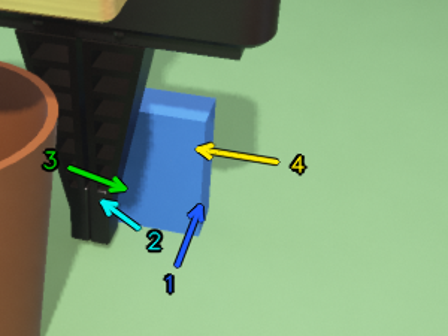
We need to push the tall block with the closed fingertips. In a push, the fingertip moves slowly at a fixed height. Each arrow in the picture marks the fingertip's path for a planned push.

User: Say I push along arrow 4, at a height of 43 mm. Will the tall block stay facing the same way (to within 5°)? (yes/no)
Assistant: yes
